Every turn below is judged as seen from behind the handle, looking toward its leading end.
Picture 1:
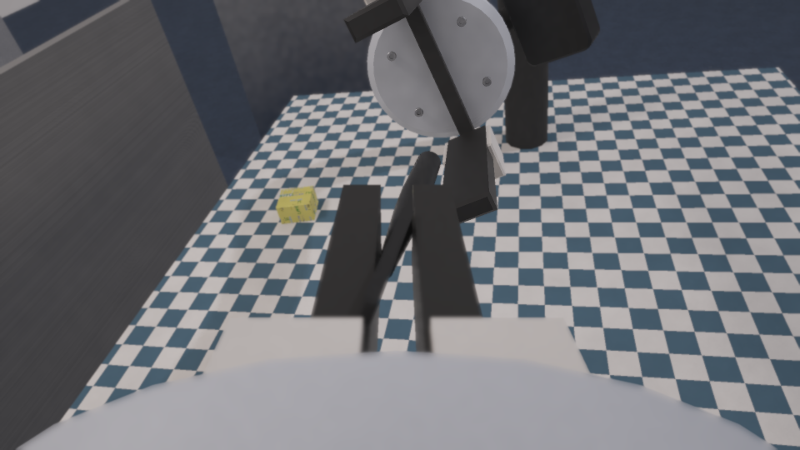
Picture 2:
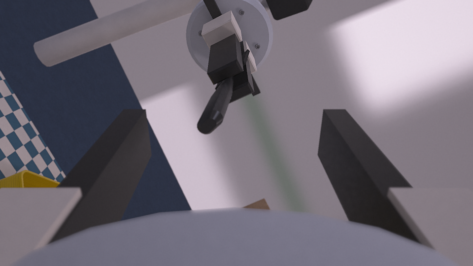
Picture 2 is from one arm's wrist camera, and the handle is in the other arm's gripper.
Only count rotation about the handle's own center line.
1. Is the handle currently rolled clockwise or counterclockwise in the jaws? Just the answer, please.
Clockwise
